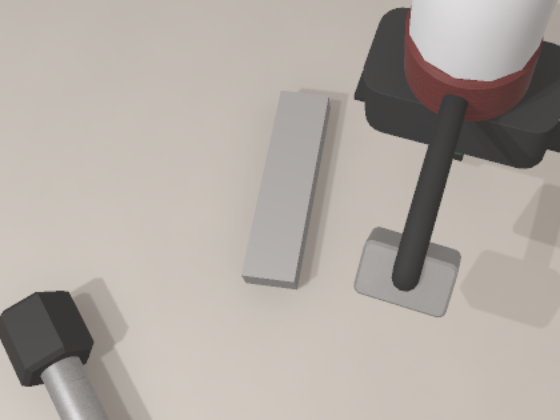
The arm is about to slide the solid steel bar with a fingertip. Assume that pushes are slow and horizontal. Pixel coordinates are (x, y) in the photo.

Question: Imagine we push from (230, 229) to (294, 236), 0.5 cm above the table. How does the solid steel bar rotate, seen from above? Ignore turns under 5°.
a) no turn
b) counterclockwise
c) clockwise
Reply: b
